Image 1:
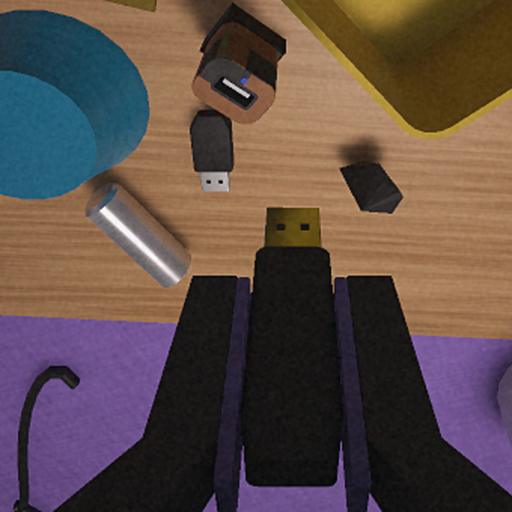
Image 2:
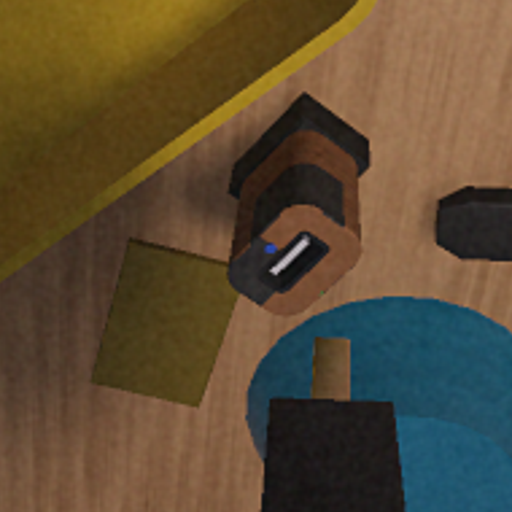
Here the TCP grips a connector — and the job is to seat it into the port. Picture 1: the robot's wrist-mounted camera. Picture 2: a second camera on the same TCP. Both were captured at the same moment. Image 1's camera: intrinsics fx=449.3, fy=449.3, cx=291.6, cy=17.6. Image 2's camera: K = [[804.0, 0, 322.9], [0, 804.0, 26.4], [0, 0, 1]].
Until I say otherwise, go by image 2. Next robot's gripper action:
Roll the connector 38° clockwise, as seen from its tail end. Shift the connector 6 mm left and 18 mm farther from the camera. Then push it straight in.
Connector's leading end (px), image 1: (292, 214)
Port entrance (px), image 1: (234, 91)
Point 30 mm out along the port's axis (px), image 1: (220, 157)
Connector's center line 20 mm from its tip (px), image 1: (292, 296)
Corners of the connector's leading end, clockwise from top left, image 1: (266, 206), (319, 206), (318, 221), (267, 221)
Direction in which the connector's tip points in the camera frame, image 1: [0.01, -0.37, 0.93]
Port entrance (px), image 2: (293, 262)
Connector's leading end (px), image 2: (330, 372)
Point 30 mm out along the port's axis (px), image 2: (285, 395)
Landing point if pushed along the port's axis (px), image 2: (329, 181)
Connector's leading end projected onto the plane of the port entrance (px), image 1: (292, 107)
